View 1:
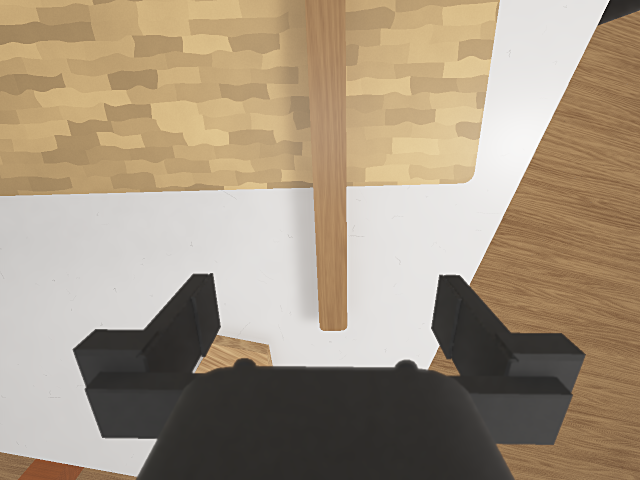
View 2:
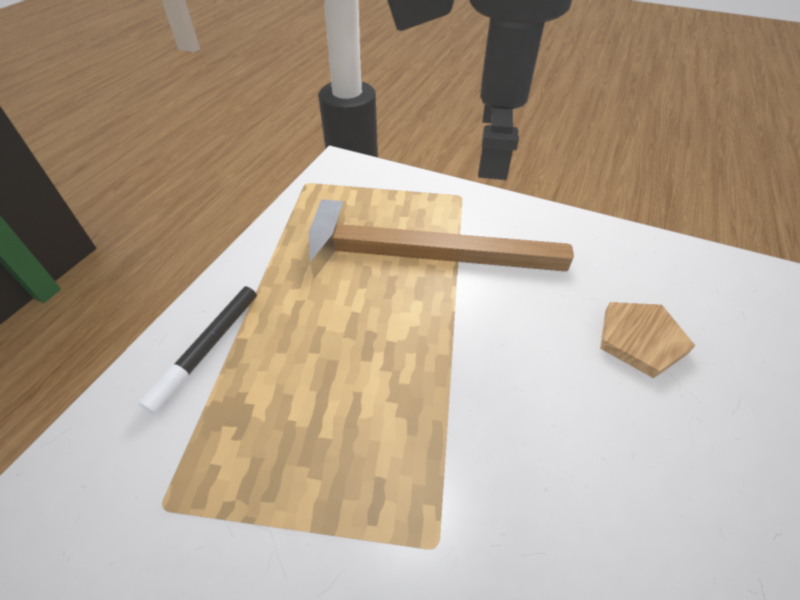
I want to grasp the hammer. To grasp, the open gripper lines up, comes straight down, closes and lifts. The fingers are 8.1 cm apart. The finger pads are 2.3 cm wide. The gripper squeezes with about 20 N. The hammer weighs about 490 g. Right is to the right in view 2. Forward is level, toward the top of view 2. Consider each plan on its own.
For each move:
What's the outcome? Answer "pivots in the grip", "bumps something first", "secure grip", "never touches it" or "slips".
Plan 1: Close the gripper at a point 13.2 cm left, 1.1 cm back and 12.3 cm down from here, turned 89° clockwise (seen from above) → bumps something first
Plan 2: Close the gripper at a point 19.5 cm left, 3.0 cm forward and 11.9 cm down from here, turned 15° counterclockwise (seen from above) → never touches it
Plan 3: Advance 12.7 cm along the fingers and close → pivots in the grip
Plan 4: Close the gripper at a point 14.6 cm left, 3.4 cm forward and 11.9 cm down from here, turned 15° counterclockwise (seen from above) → secure grip
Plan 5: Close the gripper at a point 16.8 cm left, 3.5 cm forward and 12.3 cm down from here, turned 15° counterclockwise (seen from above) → bumps something first
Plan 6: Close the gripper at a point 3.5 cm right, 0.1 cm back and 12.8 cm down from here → pivots in the grip
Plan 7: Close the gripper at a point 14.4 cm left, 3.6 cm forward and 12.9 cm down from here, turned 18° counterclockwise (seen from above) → secure grip
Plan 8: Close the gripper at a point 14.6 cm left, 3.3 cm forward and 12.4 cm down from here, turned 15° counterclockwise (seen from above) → secure grip
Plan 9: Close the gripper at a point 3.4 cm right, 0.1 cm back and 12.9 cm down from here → pivots in the grip
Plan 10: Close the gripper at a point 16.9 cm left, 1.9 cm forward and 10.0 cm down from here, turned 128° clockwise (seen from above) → never touches it
